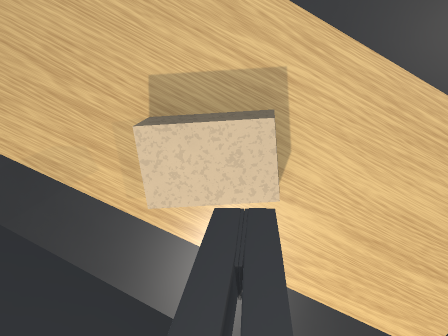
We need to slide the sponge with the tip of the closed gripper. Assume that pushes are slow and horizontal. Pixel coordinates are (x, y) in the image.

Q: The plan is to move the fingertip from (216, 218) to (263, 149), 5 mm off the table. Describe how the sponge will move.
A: It slides, and turns counterclockwise by about 35° (seen from above).
